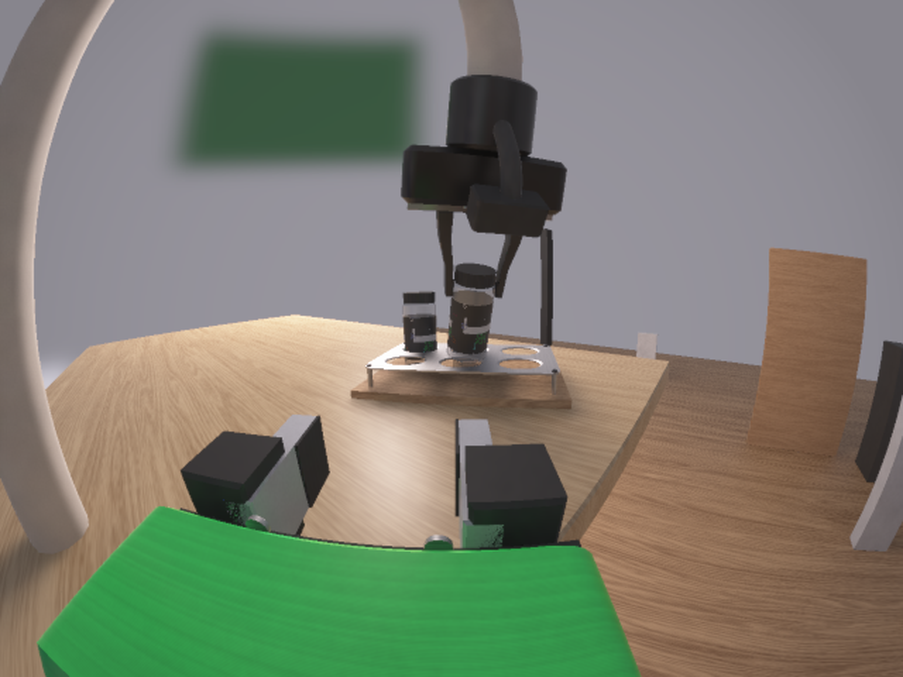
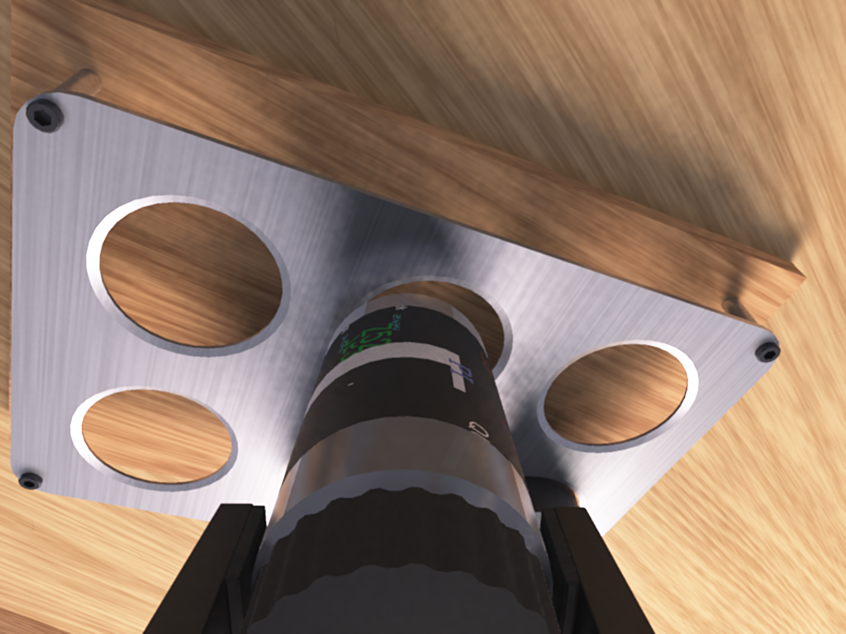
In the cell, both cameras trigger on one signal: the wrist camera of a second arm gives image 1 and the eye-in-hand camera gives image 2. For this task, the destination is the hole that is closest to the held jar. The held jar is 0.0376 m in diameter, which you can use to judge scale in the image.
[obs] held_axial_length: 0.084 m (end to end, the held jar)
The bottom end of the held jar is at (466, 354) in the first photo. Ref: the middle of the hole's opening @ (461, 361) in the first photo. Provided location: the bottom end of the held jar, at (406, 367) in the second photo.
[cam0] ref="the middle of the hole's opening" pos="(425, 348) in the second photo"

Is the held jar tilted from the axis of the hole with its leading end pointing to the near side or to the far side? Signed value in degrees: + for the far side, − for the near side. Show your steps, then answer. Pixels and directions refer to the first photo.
If it were straight, the held jar would be seen about 77° from end-on
It's seen about 60° from end-on
Its rear end leans 77 - 60 = 17° to the near side, so its leading end points to the far side
=> 17
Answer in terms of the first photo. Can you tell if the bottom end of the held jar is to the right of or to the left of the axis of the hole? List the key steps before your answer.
Leading end at (466, 354), hole at (461, 361)
Gap along the axis ≈ 7.4 mm
Pushed straight in, it lands at (466, 361)
Its miss has a component of 5.2 px right
Scale that way ≈ 1.04 px/mm
Offset = 5.2 / 1.04 = 5.0 mm
=> Right
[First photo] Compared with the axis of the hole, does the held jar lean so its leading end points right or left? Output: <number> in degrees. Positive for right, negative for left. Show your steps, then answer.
Leading end at (466, 354)
50 mm back along its center line: (471, 305)
If it were straight, that would be at (465, 301)
The difference has a component of 5.9 px right
At about 1.1 px/mm, that's 5.9 / 1.1 = 5.4 mm
Its rear end leans asin(5.4 / 50) = 6° that way, so its leading end points left
=> -6
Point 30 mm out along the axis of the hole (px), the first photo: (460, 330)
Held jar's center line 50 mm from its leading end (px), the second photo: (404, 498)
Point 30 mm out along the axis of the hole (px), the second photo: (434, 443)
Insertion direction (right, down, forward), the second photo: [-0.05, -0.61, 0.79]
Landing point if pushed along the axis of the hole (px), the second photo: (405, 346)
